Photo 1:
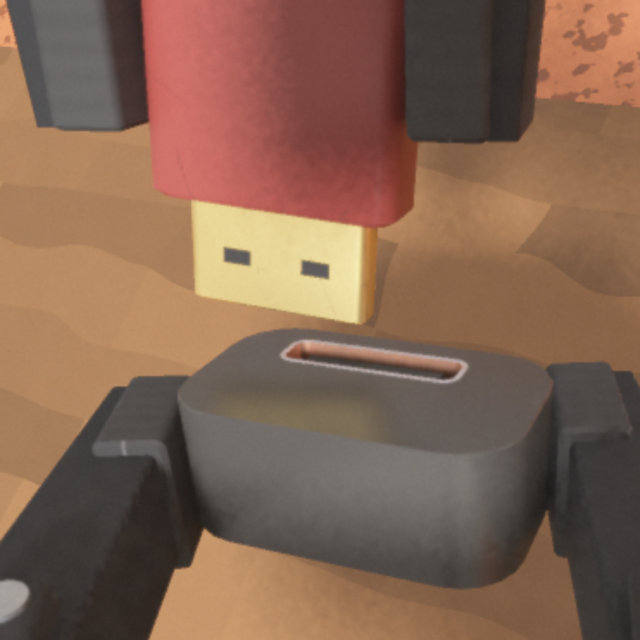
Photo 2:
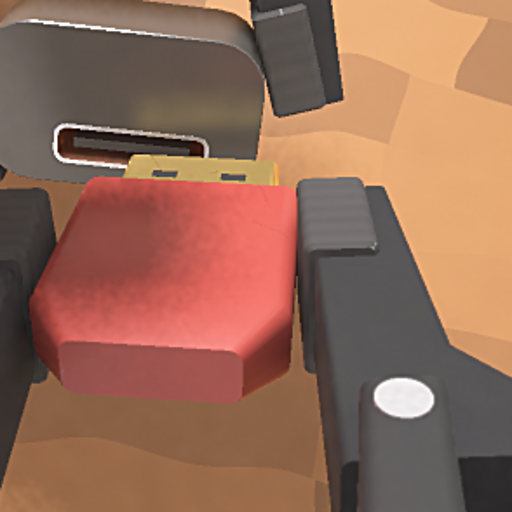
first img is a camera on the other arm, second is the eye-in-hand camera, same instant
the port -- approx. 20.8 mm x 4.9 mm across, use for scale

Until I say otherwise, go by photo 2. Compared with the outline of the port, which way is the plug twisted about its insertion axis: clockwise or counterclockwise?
It's twisted counterclockwise.
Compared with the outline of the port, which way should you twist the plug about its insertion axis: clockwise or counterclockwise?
Twist it clockwise.
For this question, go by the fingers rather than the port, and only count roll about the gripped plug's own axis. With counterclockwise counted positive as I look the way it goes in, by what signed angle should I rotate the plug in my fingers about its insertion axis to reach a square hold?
2.9°
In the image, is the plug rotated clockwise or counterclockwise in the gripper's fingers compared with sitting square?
clockwise
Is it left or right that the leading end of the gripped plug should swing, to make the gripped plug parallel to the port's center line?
left
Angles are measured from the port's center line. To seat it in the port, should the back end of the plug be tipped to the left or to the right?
right
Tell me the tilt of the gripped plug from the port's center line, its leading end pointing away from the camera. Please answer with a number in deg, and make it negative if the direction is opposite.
-3.5
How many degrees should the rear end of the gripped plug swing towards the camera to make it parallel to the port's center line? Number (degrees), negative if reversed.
3.5
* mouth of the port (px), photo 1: (372, 360)
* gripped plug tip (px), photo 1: (283, 304)
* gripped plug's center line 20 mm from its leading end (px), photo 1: (284, 122)
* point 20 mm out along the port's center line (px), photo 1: (362, 184)
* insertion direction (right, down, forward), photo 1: [0.02, 0.87, 0.50]
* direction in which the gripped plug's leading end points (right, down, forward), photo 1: [-0.09, 0.87, 0.48]
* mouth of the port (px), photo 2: (131, 149)
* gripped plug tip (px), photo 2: (204, 171)
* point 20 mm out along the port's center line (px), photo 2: (115, 214)
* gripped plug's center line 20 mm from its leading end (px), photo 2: (183, 248)
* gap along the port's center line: 6 mm
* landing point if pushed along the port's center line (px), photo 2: (205, 155)
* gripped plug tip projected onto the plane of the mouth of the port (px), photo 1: (288, 349)
